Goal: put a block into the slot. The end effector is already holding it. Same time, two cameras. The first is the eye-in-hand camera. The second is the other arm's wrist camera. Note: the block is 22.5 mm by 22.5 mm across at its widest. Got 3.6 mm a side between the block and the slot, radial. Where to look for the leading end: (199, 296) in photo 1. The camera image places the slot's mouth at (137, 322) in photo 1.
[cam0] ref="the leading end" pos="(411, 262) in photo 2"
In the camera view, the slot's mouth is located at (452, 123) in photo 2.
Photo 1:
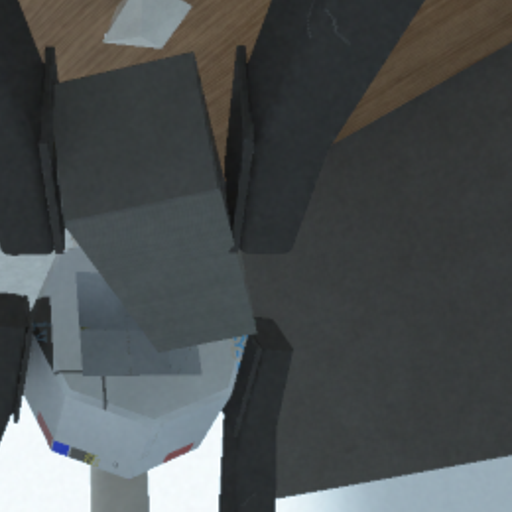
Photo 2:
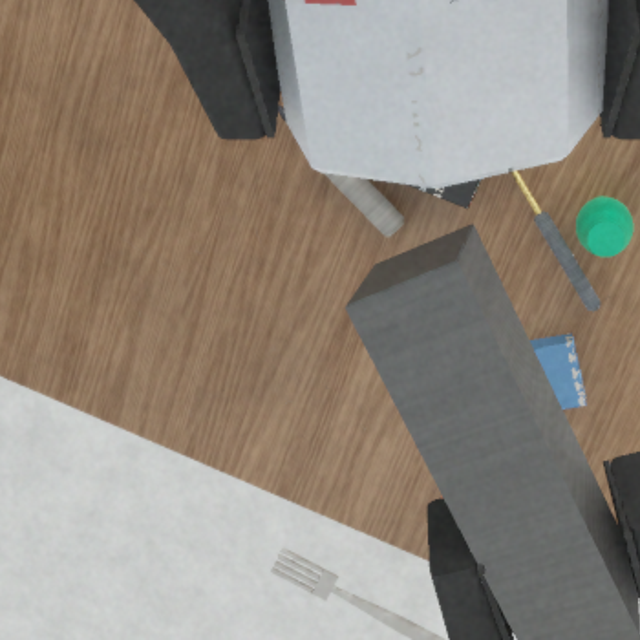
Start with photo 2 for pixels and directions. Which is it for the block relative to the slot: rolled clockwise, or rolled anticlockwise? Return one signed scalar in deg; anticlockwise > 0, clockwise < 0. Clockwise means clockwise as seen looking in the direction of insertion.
3

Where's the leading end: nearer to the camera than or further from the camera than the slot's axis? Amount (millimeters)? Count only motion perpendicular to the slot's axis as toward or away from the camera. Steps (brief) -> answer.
Photo 2: leading end at (411, 262), slot at (452, 123)
Photo 1: leading end at (199, 296), slot at (137, 322)
Let g be the gap along the axis, d the offset away from photo 2's camera, and s the offset to the right in photo 2
s ≈ -9.7 mm
In photo 2 it looks 25.3 mm out along the axis: 0.93 g - 0.37 d - 0.01 s = 25.3
In photo 1 it looks 10.3 mm out along the axis: 0.53 g + 0.81 d - 0.24 s = 10.3
Solving: g = 24.6 mm, d = -6.3 mm
So: 6.3 mm nearer

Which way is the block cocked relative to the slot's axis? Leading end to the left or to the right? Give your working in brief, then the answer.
Leading end at (411, 262)
50 mm back along its center line: (522, 484)
If it were straight, that would be at (433, 463)
The difference has a component of 85.1 px to the right
At about 4.87 px/mm, that's 85.1 / 4.87 = 17.5 mm
Its tail end leans asin(17.5 / 50) = 20° that way, so its leading end points to the left
So: Left

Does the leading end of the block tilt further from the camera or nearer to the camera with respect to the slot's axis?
Further

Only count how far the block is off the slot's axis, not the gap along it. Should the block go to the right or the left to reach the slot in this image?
The right

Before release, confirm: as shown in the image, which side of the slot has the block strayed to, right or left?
Left

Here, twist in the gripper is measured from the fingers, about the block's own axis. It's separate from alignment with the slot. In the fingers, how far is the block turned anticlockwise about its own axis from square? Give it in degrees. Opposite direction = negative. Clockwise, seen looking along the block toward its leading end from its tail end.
8

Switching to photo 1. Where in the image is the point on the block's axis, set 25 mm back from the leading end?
(184, 261)

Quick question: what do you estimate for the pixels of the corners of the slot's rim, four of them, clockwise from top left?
(75, 271), (187, 274), (202, 375), (82, 375)

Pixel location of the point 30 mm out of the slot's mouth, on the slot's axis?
(161, 255)

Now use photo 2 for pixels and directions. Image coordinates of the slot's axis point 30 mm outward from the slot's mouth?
(463, 265)

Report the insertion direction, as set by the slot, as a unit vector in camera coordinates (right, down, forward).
[-0.08, -0.89, -0.45]

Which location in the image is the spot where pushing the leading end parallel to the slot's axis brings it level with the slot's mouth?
(398, 141)

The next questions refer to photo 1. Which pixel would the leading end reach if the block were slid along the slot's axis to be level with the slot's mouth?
(176, 347)
